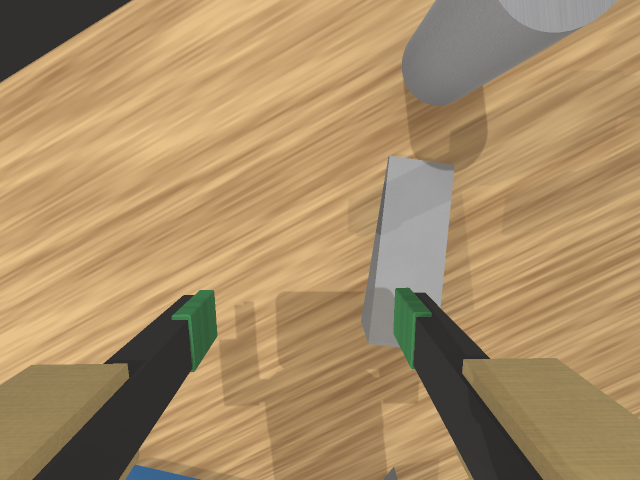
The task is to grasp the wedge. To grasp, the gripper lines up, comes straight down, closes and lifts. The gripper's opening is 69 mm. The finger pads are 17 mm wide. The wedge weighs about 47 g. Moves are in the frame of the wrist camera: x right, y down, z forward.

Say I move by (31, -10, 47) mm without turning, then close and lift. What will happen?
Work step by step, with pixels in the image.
Open fingertips: (303, 273) and (430, 272)
Their height above the table: 13 mm
Way in: a finger hits the wedge at (435, 292).
Answer: A finger hits the wedge on the way in.

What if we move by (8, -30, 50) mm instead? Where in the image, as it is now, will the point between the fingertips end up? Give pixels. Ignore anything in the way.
(324, 237)

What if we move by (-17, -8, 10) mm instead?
(266, 287)

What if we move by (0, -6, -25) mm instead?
(301, 313)

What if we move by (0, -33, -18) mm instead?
(302, 226)

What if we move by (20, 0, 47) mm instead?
(346, 292)

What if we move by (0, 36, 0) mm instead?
(305, 405)
